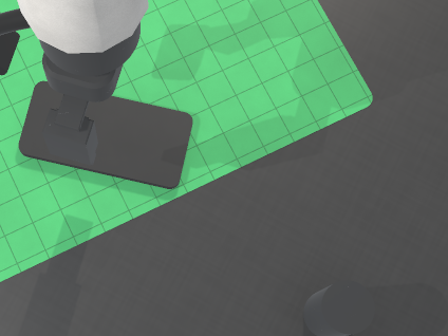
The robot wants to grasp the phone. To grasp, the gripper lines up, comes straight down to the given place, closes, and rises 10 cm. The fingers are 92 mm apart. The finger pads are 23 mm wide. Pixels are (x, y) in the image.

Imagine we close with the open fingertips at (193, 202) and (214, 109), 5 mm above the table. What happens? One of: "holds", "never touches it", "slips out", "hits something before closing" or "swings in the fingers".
never touches it
